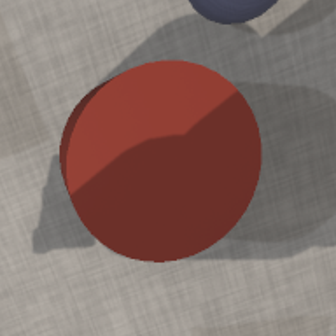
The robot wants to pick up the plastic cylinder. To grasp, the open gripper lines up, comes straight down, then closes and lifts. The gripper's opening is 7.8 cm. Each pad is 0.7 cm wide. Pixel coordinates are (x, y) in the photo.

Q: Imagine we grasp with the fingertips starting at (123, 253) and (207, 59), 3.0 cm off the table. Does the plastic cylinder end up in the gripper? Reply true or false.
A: true
